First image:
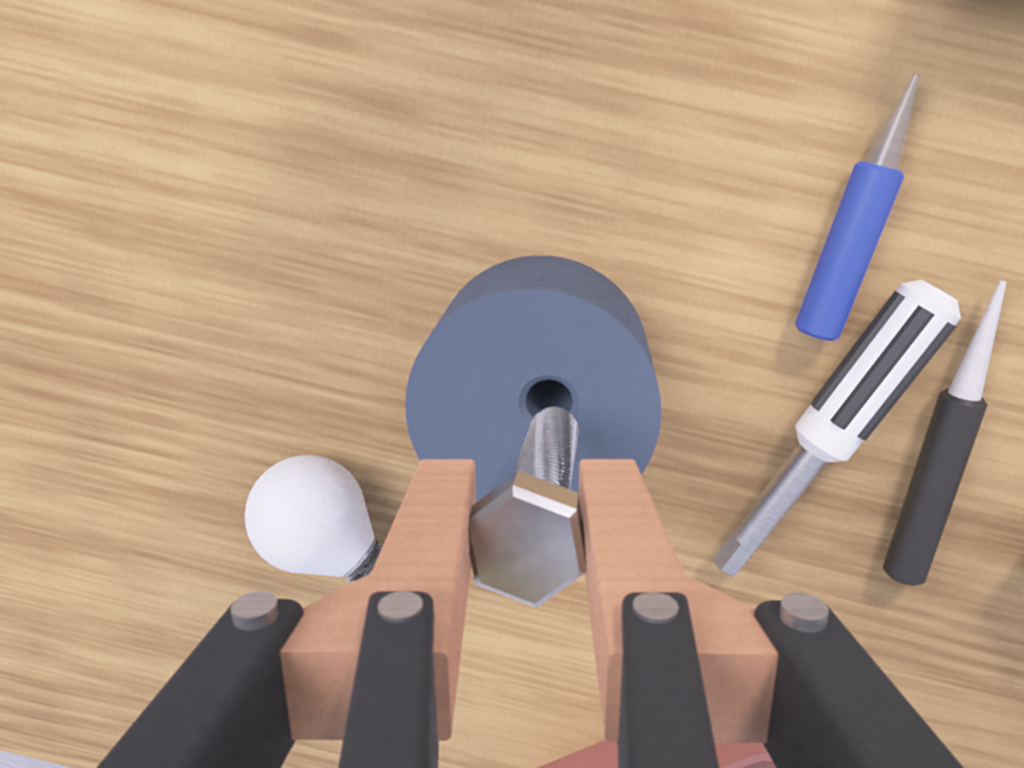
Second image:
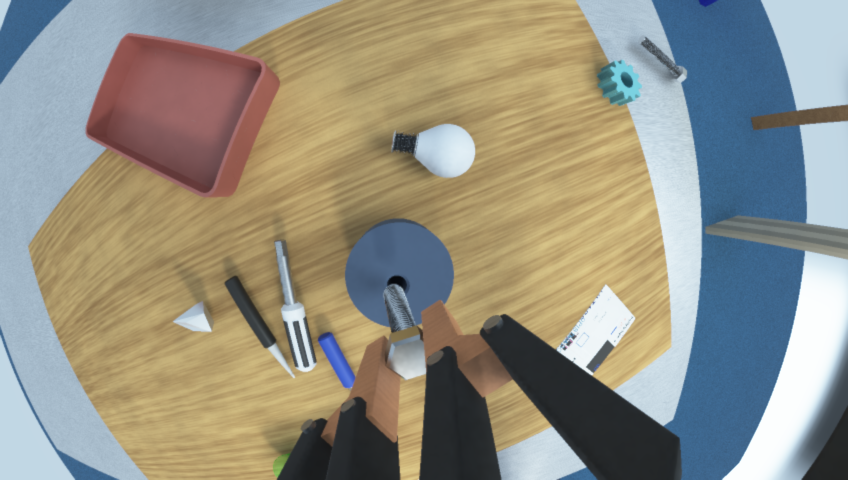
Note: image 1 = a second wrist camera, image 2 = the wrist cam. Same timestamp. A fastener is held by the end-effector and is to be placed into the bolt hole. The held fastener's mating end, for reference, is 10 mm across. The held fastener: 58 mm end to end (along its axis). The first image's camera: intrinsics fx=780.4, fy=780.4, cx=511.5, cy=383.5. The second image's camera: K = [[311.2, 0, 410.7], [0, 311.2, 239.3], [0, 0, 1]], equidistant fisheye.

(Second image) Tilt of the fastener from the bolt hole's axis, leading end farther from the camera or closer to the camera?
closer
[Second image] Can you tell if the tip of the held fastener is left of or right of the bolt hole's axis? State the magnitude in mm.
left, 1.9 mm
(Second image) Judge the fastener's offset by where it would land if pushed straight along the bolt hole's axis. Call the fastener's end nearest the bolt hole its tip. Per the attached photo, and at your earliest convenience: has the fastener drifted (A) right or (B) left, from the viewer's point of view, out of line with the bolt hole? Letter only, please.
B
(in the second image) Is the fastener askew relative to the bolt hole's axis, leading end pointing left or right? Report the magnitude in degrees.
left, 6°
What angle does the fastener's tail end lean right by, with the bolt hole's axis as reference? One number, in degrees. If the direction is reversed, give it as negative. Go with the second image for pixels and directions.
6
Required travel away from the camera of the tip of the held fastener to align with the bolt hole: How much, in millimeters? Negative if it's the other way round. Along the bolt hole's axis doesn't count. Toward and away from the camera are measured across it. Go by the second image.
-0.4
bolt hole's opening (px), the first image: (548, 403)
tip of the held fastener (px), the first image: (554, 429)
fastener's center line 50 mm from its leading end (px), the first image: (530, 527)
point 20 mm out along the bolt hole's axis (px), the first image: (544, 441)
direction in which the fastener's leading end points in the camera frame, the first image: [0.12, -0.23, 0.97]
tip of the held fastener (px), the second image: (393, 293)
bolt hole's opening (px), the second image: (396, 285)
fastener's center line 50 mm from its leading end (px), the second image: (409, 347)
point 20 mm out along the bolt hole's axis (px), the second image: (397, 297)
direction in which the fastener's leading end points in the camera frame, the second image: [-0.16, -0.20, 0.97]
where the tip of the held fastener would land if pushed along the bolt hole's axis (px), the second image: (393, 286)
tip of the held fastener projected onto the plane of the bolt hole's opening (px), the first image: (556, 407)
